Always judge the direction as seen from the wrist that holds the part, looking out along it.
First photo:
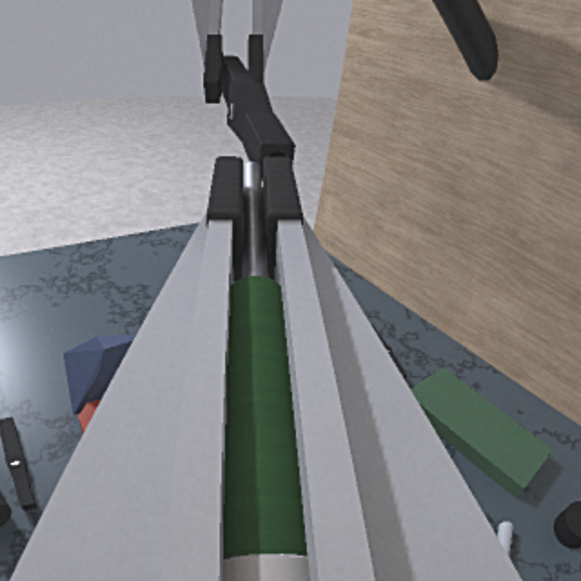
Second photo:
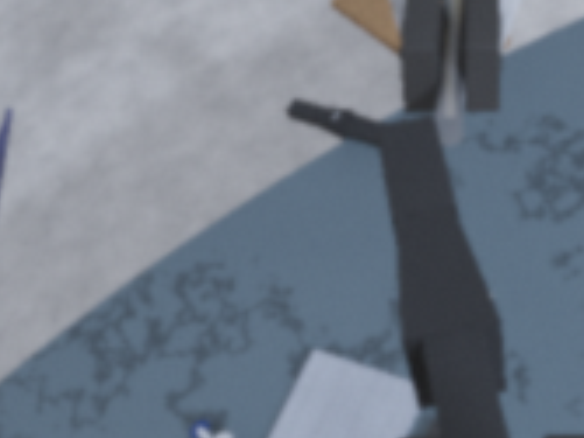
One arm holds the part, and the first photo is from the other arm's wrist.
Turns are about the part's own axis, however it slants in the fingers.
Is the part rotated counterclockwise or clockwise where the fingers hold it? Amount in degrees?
4 degrees counterclockwise

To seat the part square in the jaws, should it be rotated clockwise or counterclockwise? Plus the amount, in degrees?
4 degrees clockwise
